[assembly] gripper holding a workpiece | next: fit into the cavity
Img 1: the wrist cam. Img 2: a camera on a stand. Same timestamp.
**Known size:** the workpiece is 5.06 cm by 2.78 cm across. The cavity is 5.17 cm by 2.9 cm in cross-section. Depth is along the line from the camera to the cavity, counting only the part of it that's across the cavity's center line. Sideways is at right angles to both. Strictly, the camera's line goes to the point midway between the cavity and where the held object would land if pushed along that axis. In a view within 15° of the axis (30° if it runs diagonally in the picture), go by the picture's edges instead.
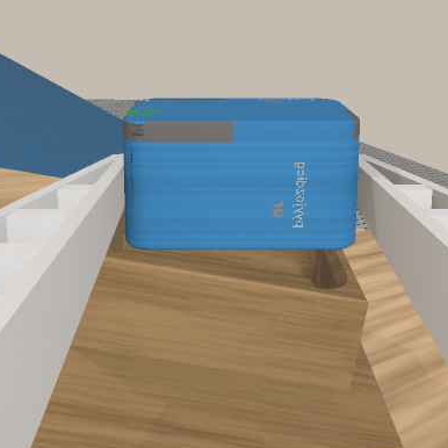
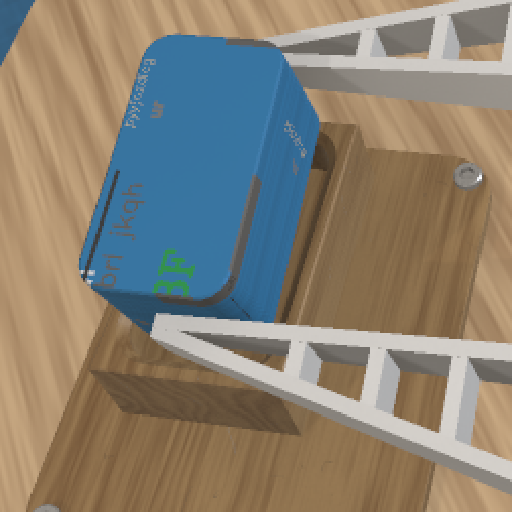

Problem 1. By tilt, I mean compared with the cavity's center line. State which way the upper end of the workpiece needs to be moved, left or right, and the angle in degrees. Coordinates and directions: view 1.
Right, 10 degrees

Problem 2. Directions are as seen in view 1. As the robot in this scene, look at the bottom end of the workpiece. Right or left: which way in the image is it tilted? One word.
right

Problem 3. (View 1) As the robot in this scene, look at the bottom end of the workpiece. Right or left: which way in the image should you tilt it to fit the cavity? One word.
left

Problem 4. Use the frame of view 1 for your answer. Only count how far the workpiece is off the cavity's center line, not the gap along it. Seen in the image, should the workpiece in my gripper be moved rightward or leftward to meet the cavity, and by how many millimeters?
Leftward, 2.8 mm

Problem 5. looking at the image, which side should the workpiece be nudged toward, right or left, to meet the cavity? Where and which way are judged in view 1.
left

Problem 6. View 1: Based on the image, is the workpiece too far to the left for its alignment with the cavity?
No
